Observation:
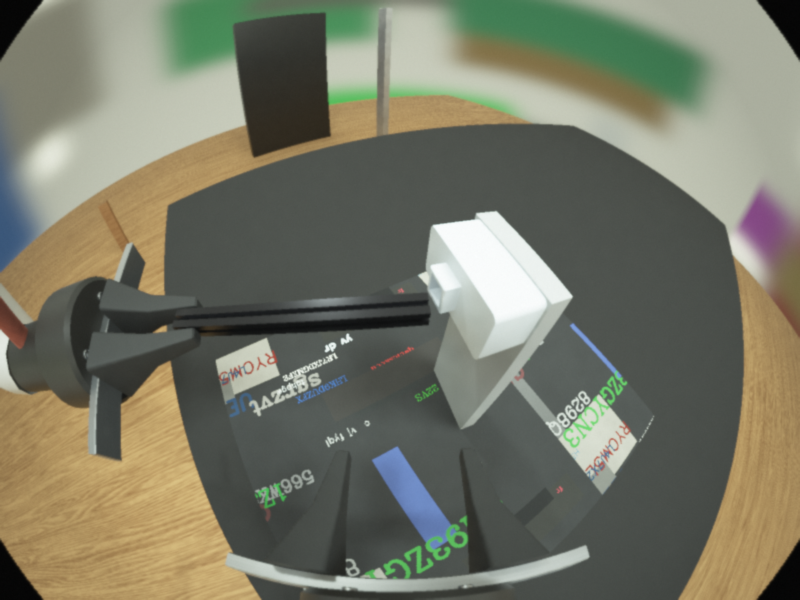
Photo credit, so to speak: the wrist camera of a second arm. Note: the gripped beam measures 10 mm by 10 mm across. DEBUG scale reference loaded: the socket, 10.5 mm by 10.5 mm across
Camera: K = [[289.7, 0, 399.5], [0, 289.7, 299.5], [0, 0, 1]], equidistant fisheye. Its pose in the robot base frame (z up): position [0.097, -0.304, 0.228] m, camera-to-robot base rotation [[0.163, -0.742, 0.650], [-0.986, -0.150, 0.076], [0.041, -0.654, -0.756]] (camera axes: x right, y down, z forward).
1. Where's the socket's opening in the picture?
[435, 290]

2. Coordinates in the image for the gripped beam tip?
[428, 309]

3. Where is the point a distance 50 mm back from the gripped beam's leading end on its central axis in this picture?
[308, 316]

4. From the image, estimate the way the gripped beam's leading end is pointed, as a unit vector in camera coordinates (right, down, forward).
[1.00, -0.06, 0.05]

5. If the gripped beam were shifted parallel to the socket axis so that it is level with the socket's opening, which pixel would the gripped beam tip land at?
[438, 306]

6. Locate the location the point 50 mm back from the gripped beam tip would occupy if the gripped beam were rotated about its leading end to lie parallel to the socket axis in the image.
[308, 337]

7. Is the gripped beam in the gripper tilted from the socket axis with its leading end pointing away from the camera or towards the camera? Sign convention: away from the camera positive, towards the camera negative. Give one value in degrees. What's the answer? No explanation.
-10

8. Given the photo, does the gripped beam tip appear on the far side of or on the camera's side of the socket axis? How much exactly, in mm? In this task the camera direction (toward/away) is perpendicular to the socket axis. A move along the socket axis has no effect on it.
Far side, 1 mm

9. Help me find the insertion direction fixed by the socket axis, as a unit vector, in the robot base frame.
[0.47, -0.88, 0.00]

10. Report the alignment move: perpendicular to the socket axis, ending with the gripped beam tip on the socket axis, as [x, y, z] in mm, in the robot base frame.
[4.4, 2.3, 5.0]

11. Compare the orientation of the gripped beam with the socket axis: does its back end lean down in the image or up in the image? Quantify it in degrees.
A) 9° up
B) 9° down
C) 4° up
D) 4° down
A

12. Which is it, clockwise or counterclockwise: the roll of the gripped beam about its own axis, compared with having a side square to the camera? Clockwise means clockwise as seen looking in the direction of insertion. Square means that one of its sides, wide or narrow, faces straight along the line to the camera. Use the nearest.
Counterclockwise

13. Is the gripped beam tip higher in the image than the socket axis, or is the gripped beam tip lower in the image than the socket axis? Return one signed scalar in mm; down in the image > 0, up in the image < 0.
7

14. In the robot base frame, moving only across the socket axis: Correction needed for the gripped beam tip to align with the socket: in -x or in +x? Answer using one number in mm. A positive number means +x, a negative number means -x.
4

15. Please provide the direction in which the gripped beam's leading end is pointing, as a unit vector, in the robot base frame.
[0.24, -0.97, 0.04]

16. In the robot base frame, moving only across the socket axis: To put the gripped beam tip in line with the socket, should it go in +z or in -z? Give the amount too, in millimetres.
+z, 5 mm
